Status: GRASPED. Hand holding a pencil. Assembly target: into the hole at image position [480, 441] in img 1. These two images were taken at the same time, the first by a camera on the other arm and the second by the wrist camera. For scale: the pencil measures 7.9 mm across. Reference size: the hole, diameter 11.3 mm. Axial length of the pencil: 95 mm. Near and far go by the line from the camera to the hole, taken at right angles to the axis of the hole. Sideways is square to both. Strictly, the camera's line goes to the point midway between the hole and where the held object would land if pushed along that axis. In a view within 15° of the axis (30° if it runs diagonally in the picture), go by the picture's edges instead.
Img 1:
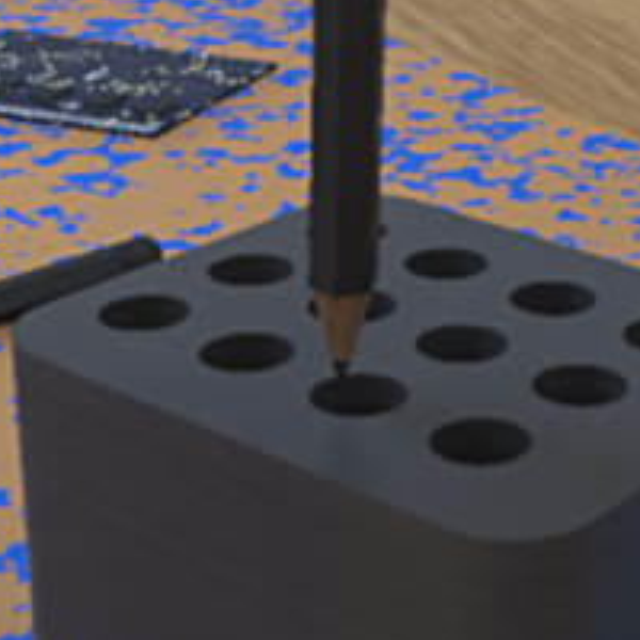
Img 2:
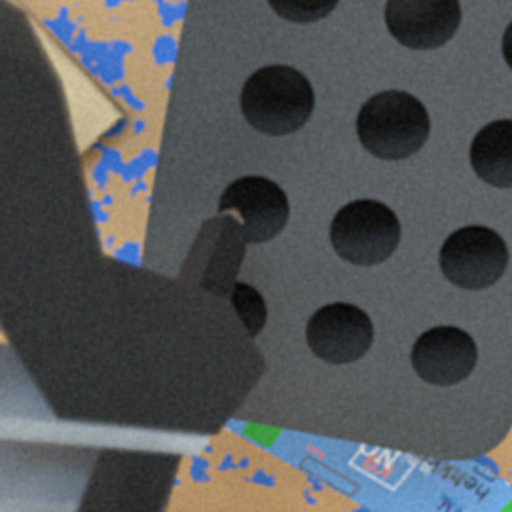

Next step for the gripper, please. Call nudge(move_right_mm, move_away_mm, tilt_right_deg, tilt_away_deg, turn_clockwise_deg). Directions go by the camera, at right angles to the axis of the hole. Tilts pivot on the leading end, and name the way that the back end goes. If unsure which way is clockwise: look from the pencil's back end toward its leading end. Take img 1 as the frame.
nudge(15.1, -10.0, -2, 3, 0)
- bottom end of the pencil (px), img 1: (340,380)
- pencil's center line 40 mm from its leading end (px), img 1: (349,38)
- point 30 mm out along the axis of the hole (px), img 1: (482,178)
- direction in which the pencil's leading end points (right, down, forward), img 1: [-0.08, 0.93, 0.36]
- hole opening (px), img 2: (233,312)
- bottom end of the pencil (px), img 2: (235,210)
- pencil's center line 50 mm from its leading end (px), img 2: (175,364)
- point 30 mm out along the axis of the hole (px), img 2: (210,395)
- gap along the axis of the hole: 2.8 mm
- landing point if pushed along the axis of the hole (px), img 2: (237,205)
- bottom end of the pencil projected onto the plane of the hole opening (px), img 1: (341,402)
